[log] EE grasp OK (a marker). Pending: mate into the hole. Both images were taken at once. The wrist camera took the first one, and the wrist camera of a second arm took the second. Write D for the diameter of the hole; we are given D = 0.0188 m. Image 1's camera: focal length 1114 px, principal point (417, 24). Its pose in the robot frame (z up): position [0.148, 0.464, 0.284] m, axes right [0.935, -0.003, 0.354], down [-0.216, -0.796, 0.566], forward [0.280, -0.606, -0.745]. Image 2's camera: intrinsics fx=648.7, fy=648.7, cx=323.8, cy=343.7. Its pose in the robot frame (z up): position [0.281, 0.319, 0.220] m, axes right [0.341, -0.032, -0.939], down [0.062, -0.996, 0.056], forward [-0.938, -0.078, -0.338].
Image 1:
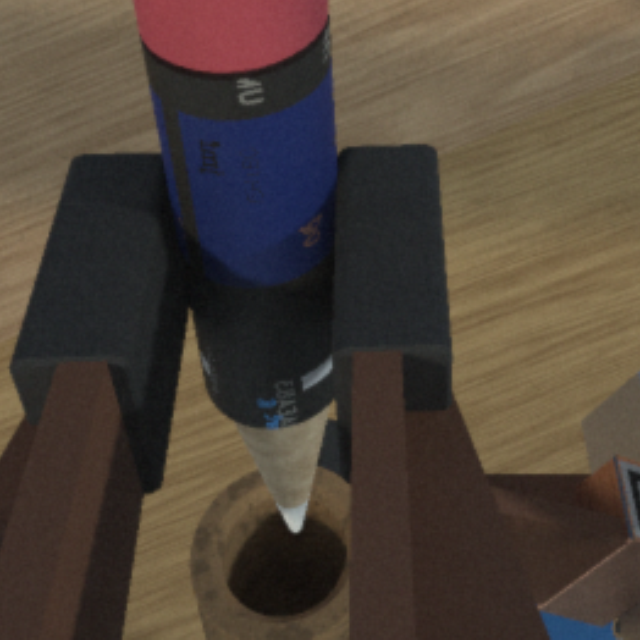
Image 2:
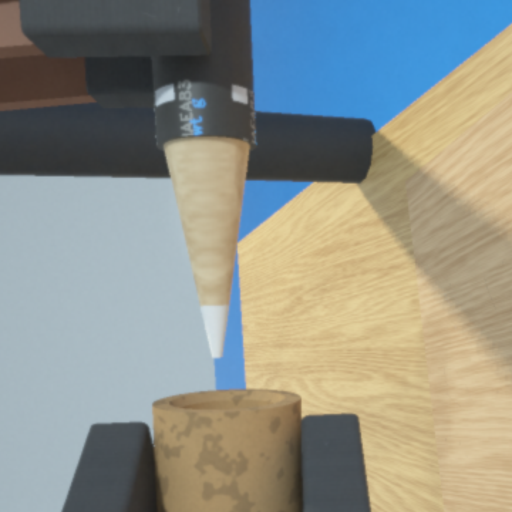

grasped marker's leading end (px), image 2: (217, 357)
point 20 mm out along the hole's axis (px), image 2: (223, 294)
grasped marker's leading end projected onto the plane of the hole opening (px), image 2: (219, 401)
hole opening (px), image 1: (284, 548)

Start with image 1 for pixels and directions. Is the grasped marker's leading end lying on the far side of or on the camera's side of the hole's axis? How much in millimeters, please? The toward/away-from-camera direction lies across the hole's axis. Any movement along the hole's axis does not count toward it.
camera's side, 1.8 mm

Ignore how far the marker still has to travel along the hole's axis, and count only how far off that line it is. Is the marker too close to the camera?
Yes.
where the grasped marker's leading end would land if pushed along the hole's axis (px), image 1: (299, 556)

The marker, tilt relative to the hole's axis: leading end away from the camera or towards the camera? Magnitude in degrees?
away, 1 degree
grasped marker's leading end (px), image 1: (295, 526)
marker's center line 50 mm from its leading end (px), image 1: (269, 305)

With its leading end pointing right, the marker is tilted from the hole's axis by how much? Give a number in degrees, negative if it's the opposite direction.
0

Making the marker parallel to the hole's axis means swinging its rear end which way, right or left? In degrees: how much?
0 degrees
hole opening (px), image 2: (227, 399)
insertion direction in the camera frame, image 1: [0.00, 0.80, 0.60]
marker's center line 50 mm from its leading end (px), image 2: (204, 81)
